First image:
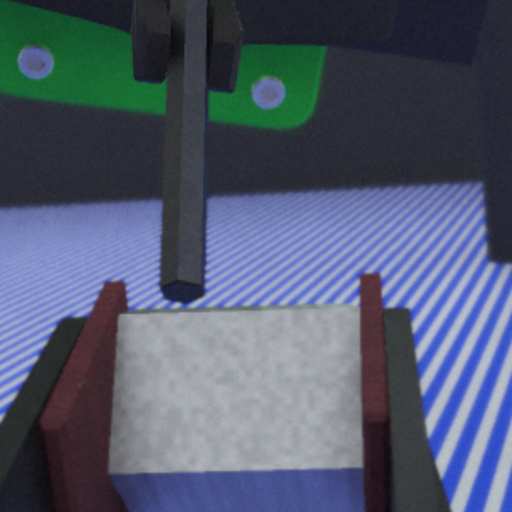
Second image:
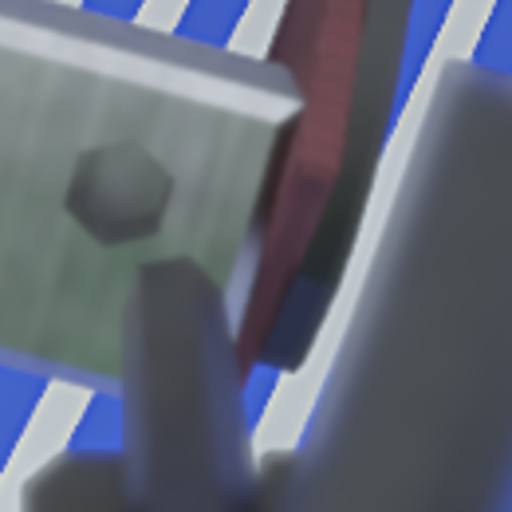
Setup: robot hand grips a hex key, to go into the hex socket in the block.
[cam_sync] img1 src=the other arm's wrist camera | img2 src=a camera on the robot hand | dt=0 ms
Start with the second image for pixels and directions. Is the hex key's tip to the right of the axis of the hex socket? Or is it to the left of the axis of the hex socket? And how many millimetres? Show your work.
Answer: Tip at (172, 301), hex socket at (118, 193)
Gap along the axis ≈ 6.0 mm
Pushed straight in, it lands at (171, 274)
Its miss has a component of 52.3 px to the right
Scale that way ≈ 20.66 px/mm
Offset = 52.3 / 20.66 = 2.5 mm
Answer: 2.5 mm right

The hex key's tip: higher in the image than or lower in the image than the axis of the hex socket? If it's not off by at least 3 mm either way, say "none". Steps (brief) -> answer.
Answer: Tip at (172, 301), hex socket at (118, 193)
Gap along the axis ≈ 6.0 mm
Pushed straight in, it lands at (171, 274)
Its miss has a component of 80.6 px toward the bottom of the picture
Scale that way ≈ 20.3 px/mm
Offset = 80.6 / 20.3 = 4.0 mm
Answer: Lower

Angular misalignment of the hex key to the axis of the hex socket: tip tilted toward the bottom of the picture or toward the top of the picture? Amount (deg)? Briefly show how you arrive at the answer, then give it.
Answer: Tip at (172, 301)
20 mm back along its center line: (184, 433)
If it were straight, that would be at (180, 418)
The difference has a component of 15.2 px toward the bottom of the picture
At about 25.79 px/mm, that's 15.2 / 25.79 = 0.6 mm
Its back end leans asin(0.6 / 20) = 2° that way, so its tip points toward the top of the picture
Answer: 2° up

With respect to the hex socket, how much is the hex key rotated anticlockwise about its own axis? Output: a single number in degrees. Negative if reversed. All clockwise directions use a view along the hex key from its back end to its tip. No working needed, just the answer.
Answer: -3
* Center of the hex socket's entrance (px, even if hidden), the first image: (212, 333)
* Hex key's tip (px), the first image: (182, 294)
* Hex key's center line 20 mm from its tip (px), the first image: (187, 127)
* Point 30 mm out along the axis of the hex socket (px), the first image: (220, 73)
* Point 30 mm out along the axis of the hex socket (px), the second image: (111, 340)
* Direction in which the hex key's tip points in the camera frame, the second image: [0.00, -0.17, 0.99]
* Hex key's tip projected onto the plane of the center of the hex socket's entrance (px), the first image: (179, 349)

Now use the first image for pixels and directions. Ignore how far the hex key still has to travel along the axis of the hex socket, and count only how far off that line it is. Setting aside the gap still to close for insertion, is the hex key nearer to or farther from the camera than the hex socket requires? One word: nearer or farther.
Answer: farther

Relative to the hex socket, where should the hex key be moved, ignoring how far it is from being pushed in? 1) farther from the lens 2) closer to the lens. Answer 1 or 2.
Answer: 2

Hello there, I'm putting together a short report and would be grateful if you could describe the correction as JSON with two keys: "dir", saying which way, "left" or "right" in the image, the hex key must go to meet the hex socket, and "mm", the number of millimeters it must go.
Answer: {"dir": "right", "mm": 3.0}

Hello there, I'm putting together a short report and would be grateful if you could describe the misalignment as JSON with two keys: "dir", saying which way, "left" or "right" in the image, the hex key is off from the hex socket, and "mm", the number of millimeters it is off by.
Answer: {"dir": "left", "mm": 3.0}
